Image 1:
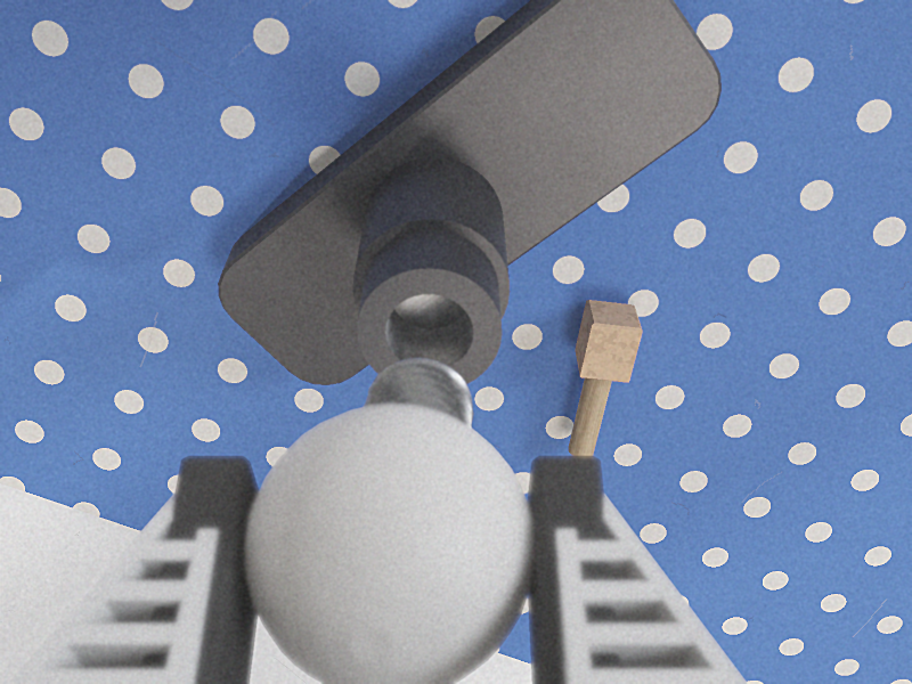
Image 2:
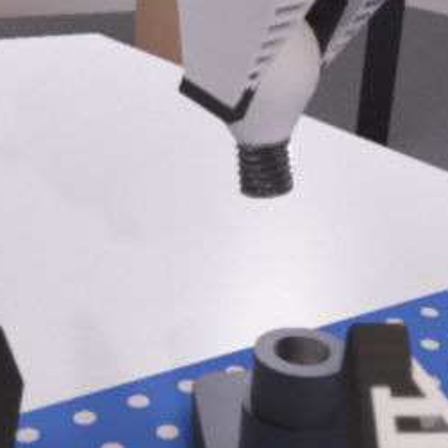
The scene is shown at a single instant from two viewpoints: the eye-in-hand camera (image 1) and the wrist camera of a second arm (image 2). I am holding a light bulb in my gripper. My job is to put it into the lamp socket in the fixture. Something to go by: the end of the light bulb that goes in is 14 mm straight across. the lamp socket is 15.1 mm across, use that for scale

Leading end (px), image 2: [266, 190]
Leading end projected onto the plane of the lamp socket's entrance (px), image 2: [255, 334]
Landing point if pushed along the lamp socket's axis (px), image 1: [428, 261]
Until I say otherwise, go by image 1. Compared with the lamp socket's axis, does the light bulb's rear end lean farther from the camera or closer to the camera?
Closer
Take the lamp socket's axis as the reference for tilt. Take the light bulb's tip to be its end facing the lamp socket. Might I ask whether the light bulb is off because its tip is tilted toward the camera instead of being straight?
No
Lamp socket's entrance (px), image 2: [301, 350]
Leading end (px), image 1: [420, 403]
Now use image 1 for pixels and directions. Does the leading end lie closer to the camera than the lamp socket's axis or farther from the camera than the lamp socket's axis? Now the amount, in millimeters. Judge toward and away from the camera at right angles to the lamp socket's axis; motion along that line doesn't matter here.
14 mm closer
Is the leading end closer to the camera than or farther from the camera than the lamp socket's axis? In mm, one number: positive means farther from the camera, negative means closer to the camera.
-14
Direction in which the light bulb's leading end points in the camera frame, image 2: [0.08, 0.93, 0.37]
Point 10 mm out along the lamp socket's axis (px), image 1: [428, 364]
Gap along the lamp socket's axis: 40 mm
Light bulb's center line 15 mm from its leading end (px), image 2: [262, 131]
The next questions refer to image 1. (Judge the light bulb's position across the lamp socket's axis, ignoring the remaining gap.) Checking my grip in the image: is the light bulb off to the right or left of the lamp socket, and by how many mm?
Left, 1 mm
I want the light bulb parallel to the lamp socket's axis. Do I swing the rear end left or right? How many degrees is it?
4 deg right
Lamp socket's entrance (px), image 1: [429, 333]
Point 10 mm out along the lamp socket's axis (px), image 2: [305, 315]
